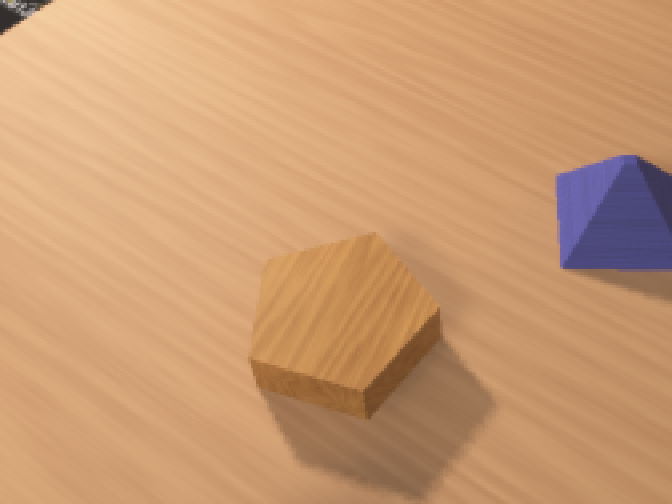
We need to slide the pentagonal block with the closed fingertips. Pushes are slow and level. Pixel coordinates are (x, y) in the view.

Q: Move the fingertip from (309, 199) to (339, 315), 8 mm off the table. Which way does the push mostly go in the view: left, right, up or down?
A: down

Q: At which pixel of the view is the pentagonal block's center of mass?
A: (341, 322)

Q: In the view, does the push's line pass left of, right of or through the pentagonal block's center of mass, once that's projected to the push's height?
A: Through it

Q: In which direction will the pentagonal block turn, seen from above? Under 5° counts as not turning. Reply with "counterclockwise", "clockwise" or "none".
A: none
